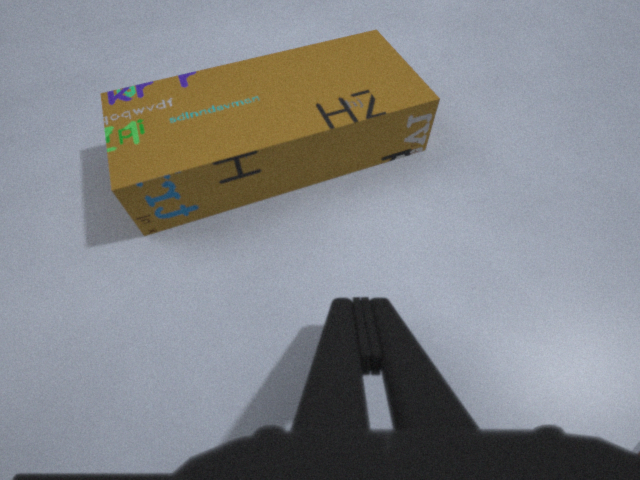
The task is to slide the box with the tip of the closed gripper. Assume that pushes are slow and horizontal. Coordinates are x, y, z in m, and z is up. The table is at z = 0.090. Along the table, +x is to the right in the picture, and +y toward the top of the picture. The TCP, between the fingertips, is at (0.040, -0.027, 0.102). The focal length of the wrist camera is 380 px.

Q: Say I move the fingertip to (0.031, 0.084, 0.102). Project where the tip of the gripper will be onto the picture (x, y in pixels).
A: (327, 81)

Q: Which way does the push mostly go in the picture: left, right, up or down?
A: up

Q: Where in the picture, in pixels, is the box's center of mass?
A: (271, 123)

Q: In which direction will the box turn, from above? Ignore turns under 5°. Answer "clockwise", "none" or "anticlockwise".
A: anticlockwise
